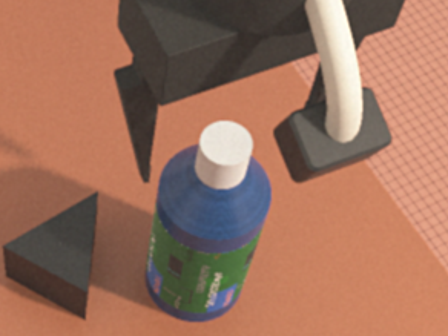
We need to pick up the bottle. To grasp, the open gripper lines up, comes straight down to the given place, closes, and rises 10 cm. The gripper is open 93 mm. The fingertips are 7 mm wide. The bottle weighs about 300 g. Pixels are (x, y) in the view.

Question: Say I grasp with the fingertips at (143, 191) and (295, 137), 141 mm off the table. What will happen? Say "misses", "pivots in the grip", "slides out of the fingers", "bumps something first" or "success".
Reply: success
